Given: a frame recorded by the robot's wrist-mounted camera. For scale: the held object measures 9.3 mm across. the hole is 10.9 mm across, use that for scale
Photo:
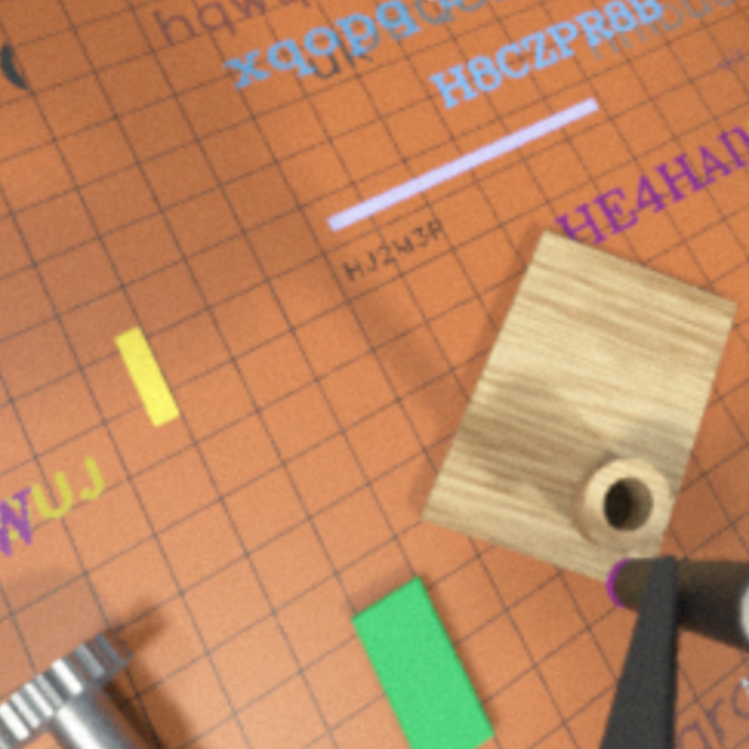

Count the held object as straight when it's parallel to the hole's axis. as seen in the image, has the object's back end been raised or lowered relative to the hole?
it's been raised.

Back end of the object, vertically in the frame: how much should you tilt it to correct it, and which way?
2°, down

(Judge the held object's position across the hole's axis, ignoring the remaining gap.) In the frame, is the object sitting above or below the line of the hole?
Below

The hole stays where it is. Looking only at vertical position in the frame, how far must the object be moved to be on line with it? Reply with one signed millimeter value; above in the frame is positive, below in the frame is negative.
+14.7 mm

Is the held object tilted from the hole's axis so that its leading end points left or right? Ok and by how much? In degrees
0 degrees

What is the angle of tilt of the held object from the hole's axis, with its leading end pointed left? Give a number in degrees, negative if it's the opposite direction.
0

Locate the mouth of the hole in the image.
(628, 504)

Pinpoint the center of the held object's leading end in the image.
(628, 582)

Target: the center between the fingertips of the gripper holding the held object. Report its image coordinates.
(723, 590)

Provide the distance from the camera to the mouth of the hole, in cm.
20.8 cm

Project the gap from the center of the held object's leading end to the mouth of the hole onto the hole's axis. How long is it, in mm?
Unclear from nearly end-on: probably 0 to 11 mm. A side view would settle it.

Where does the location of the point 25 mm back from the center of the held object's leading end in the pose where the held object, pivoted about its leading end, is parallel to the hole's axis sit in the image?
(648, 592)

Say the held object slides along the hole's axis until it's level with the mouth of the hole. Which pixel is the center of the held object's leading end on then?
(627, 581)

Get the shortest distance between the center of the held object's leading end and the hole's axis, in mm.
14.7

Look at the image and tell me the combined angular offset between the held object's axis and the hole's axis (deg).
2
